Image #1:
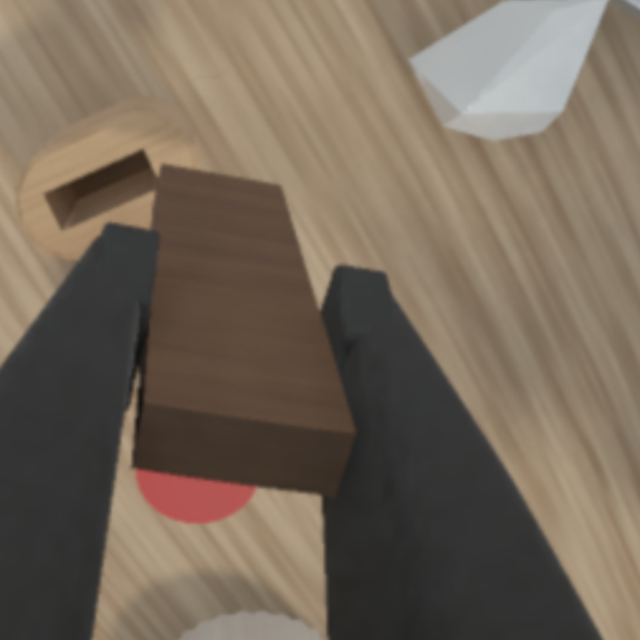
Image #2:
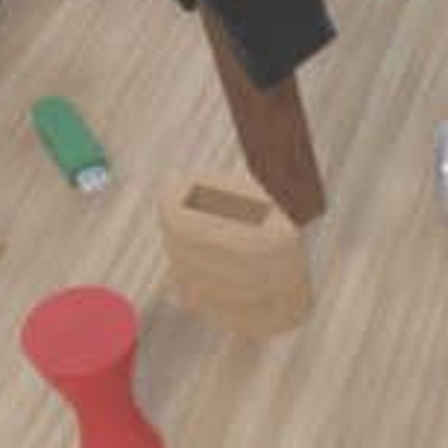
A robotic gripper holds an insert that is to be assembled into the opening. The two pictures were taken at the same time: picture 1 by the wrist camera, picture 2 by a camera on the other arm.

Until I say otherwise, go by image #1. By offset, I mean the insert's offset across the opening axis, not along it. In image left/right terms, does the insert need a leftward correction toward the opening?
Yes
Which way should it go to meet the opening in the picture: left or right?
Left
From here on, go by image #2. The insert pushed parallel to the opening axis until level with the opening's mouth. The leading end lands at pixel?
(293, 244)
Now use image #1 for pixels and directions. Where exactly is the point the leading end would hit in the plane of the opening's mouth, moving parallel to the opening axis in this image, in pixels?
(213, 178)
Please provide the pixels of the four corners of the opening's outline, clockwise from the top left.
(42, 193), (143, 147), (162, 187), (61, 232)
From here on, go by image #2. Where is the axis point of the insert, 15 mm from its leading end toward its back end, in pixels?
(273, 140)
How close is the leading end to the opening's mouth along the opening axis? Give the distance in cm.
1.57 cm
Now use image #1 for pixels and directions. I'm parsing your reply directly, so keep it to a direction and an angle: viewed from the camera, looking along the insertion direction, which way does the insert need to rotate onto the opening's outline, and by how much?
counterclockwise 35°
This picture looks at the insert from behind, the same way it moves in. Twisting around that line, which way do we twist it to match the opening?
Counterclockwise.
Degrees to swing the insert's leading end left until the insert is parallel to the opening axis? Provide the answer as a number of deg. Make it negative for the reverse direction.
0
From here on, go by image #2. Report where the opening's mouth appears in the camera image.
(227, 205)
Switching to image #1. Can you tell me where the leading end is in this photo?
(216, 195)
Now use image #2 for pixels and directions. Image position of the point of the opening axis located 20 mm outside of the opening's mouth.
(215, 135)
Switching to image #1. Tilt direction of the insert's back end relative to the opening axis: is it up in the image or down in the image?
down
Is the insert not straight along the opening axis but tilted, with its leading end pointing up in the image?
yes
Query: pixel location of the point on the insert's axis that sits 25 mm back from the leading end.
(222, 255)
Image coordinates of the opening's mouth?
(102, 190)
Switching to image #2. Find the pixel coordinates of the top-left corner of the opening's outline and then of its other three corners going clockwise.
(195, 183), (275, 204), (260, 227), (179, 205)
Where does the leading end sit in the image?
(287, 191)
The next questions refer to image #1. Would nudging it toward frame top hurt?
Yes
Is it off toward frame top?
Yes
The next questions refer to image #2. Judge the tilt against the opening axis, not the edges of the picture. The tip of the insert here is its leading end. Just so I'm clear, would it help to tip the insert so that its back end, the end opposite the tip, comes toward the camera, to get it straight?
No
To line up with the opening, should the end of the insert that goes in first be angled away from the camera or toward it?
toward
